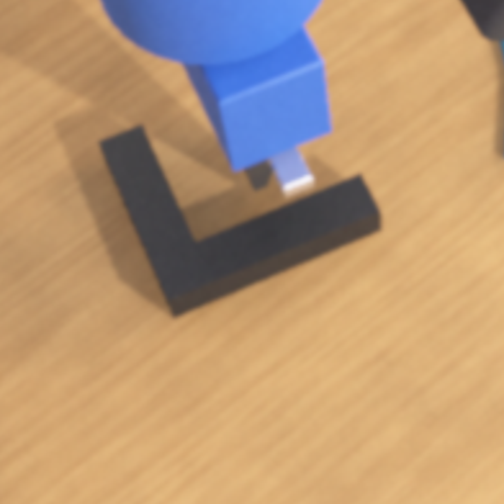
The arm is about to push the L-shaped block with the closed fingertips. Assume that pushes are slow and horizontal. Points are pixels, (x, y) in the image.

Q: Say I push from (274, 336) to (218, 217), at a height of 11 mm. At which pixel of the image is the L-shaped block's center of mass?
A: (219, 227)

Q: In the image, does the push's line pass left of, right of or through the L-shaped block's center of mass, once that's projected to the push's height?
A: Through it

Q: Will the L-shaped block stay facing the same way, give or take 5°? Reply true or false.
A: true
